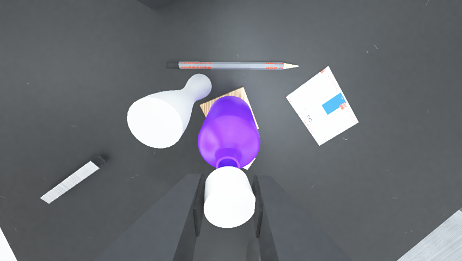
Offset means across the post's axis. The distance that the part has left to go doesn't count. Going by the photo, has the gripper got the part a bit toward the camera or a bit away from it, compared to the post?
A bit toward the camera, 7.8 mm.

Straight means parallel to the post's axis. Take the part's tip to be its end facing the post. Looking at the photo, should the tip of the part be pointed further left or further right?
It should be pointed further right.

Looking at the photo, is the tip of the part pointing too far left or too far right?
It's pointing too far left.

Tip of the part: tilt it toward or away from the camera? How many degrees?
Toward, 7°
